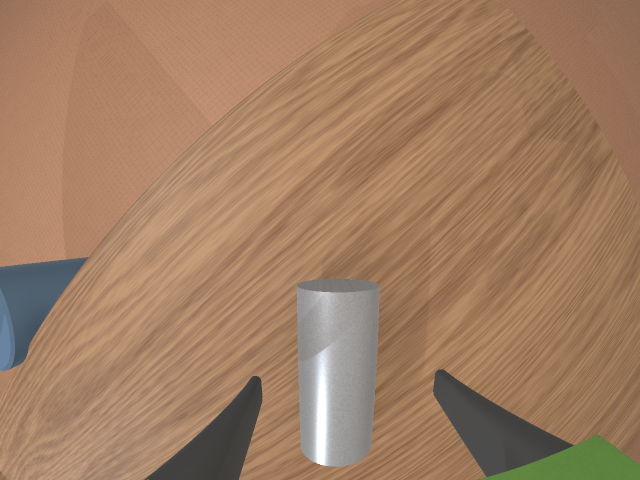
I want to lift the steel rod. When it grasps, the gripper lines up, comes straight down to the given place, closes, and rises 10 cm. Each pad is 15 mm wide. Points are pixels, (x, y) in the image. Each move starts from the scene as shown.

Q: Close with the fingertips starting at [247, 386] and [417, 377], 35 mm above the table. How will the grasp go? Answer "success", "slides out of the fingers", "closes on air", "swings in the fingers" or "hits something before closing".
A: slides out of the fingers

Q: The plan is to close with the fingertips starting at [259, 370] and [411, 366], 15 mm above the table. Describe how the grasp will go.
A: It's held firmly, and lifts cleanly.

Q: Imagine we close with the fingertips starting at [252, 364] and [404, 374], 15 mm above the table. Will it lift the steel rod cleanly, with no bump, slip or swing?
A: Yes.

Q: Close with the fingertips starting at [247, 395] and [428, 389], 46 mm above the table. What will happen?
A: The fingers miss it, and close on air.

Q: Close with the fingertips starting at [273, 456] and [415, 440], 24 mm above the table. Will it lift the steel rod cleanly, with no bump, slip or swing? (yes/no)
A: no

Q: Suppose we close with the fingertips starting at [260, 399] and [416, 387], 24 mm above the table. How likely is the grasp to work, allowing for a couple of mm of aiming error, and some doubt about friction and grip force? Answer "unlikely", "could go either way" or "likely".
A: could go either way

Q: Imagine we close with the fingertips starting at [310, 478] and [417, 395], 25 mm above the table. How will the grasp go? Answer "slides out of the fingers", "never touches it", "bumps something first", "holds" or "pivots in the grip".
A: slides out of the fingers

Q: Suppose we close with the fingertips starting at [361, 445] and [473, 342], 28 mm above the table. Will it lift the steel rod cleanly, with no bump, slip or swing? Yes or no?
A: No

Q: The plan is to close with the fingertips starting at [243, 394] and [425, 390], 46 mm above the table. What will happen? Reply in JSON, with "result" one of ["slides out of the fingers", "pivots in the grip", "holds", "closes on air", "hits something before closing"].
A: {"result": "closes on air"}

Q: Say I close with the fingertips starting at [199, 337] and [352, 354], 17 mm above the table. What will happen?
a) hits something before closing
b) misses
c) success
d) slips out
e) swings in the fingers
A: a
